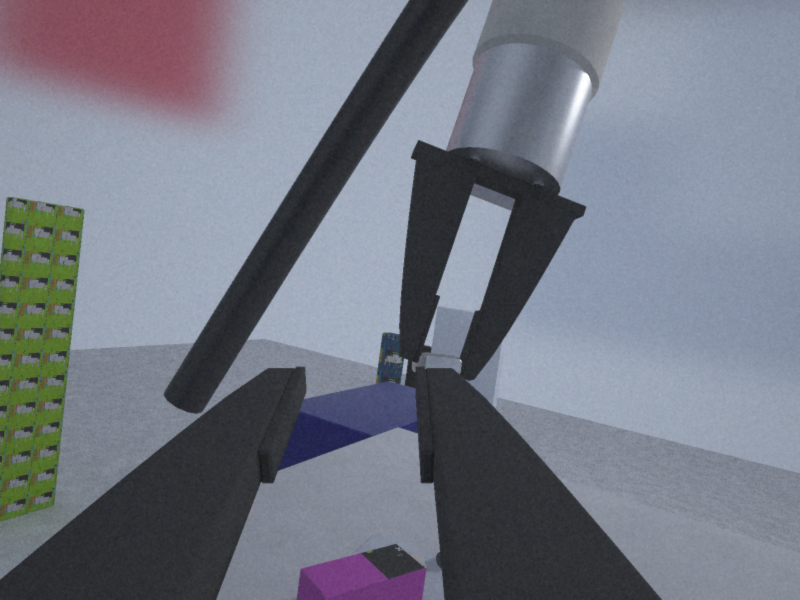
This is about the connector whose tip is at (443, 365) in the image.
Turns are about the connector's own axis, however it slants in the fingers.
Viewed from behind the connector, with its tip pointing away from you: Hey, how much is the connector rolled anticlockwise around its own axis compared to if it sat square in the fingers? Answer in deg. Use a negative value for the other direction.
-12
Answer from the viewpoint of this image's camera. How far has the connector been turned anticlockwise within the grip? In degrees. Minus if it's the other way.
12
